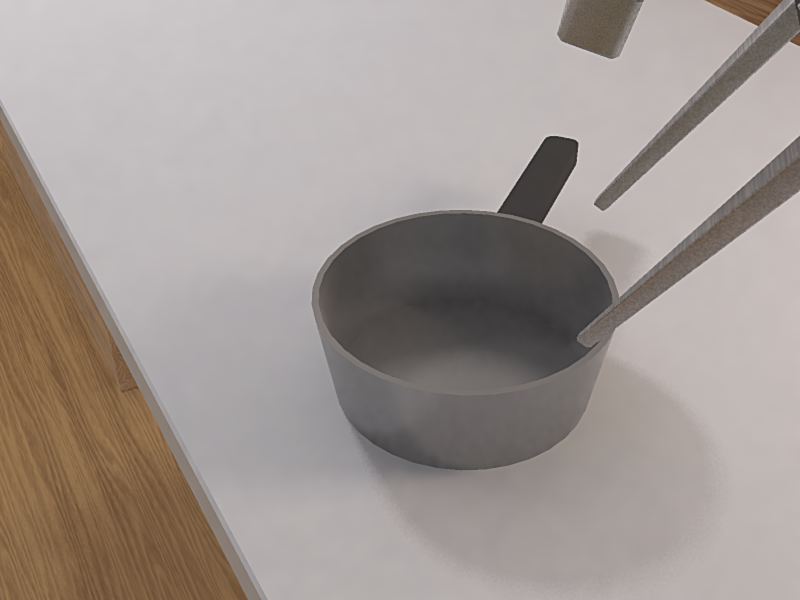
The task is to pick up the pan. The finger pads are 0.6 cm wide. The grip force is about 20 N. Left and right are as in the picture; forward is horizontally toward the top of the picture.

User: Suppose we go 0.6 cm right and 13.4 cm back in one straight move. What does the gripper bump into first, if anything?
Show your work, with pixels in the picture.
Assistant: Path of the gripper's tip: [591, 268] to [675, 525]
Height above the table: 13.3 cm to 13.3 cm
Nothing is in the way.
Answer: Nothing
